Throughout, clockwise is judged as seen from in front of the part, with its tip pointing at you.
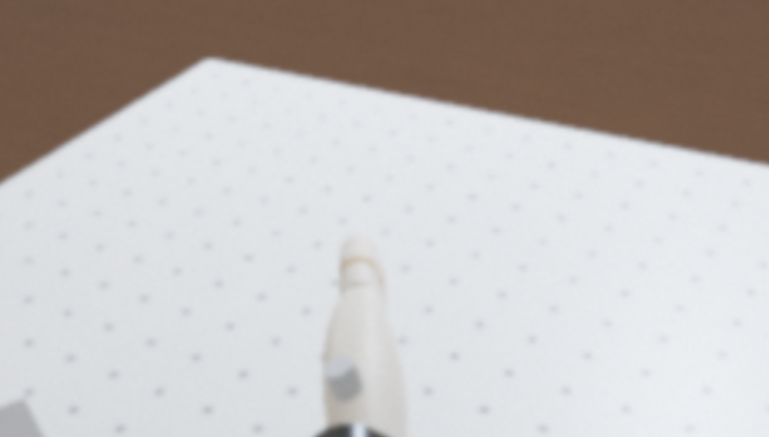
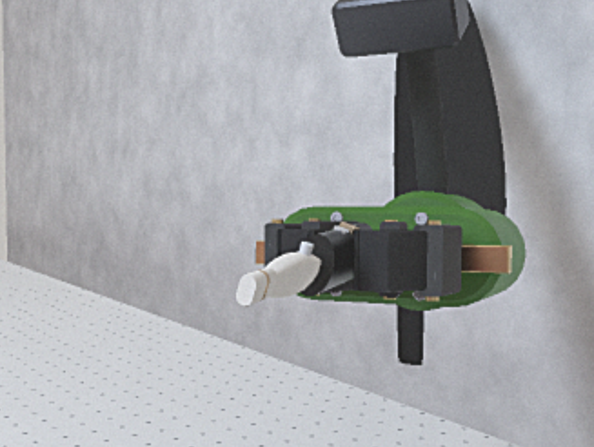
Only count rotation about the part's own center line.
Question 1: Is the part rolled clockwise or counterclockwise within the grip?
Clockwise

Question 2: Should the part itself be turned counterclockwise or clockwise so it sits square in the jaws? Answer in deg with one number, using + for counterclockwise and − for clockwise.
19
